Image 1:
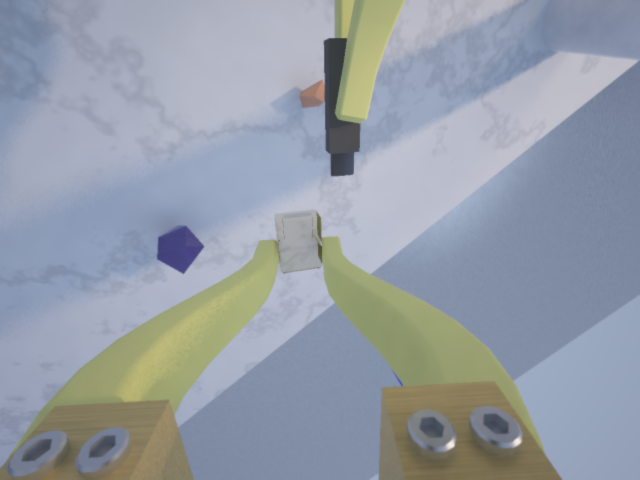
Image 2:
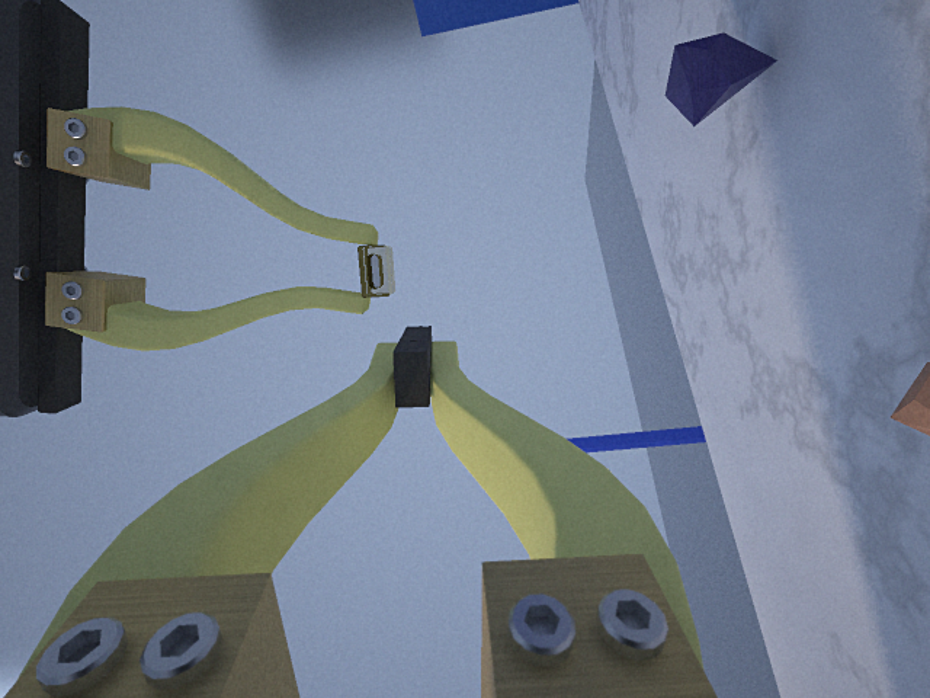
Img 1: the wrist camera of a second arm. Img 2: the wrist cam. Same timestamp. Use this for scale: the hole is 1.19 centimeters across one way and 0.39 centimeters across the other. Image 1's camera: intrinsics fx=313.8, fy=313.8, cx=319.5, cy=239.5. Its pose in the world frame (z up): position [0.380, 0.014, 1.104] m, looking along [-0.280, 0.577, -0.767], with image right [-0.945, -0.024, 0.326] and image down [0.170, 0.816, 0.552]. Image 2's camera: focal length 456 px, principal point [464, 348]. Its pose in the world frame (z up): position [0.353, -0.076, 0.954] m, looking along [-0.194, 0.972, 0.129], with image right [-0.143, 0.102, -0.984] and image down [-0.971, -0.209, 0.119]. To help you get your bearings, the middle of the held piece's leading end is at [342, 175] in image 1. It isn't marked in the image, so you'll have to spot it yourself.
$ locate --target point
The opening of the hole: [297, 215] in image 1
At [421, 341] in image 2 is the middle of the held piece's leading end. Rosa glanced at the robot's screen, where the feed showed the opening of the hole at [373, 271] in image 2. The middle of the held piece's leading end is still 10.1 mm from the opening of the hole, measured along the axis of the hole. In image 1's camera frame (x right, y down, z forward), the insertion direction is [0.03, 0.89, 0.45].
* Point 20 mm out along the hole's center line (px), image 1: [294, 164]
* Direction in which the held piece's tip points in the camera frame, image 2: [-0.05, -0.19, 0.98]
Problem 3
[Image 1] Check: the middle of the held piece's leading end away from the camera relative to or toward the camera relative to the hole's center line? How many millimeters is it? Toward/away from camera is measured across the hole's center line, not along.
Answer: Away, 20.1 mm
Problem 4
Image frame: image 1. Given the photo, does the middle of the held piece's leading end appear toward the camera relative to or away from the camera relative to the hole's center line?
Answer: Away
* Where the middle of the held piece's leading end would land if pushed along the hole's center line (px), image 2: [422, 336]
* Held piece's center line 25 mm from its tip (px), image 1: [342, 113]
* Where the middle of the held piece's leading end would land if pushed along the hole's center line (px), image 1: [342, 197]
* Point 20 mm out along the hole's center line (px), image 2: [363, 273]
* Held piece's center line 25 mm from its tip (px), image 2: [417, 356]
